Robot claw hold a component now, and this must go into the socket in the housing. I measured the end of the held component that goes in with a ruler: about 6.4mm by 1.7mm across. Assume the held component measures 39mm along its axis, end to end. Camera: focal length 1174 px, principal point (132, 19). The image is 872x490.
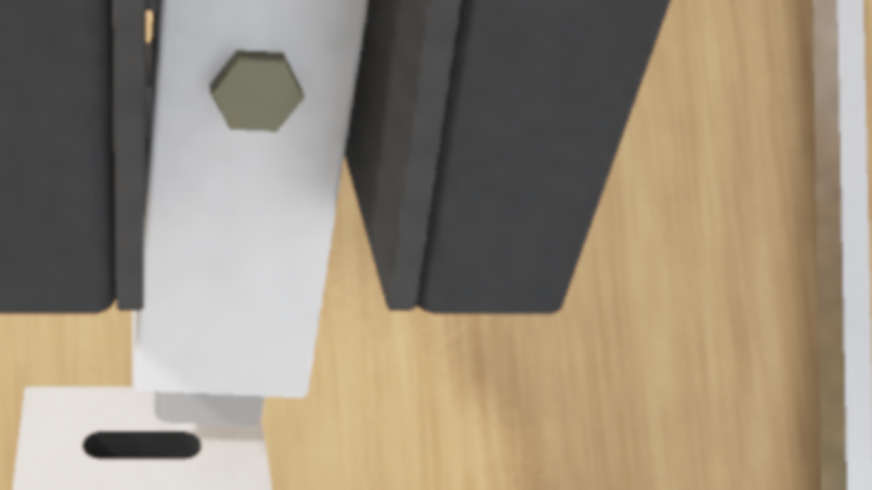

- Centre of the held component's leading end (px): (207, 414)
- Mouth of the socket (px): (141, 445)
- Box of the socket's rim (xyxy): [82, 430, 201, 459]
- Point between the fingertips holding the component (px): (246, 181)
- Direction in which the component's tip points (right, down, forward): [-0.06, 0.90, 0.42]
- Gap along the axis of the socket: 2.3 mm
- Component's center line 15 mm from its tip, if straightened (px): (214, 193)
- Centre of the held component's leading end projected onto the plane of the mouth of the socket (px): (206, 444)
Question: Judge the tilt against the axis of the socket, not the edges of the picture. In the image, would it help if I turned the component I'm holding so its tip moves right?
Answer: Yes
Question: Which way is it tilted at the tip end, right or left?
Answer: left
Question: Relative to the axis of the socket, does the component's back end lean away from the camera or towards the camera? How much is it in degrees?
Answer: 1° towards
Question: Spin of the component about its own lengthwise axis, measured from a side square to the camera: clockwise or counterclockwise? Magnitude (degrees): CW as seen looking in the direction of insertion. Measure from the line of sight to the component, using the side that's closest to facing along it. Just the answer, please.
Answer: 8° counterclockwise
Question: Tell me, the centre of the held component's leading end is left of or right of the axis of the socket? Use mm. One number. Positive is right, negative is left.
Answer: +3.8
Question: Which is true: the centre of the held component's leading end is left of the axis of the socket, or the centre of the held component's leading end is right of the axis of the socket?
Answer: Right
